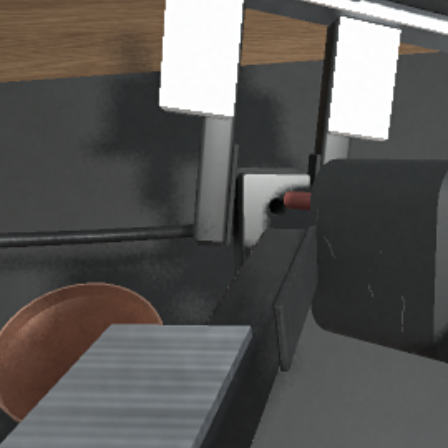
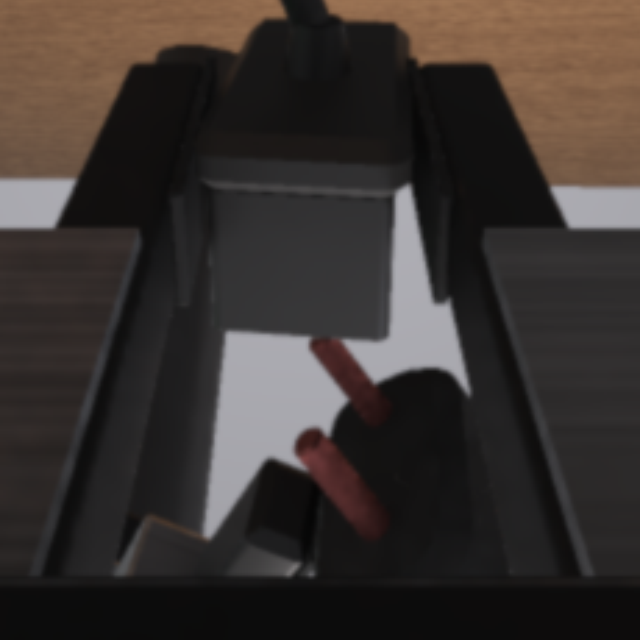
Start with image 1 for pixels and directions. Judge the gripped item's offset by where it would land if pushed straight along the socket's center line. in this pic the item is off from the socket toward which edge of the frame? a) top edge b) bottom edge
a
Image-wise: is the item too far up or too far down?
Too far up
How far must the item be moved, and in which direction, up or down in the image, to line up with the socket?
3.2 mm down
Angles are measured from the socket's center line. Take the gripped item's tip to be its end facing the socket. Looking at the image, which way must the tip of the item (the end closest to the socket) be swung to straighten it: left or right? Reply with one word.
right
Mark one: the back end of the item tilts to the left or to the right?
right
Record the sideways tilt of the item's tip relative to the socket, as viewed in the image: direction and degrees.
Left, 34.2°
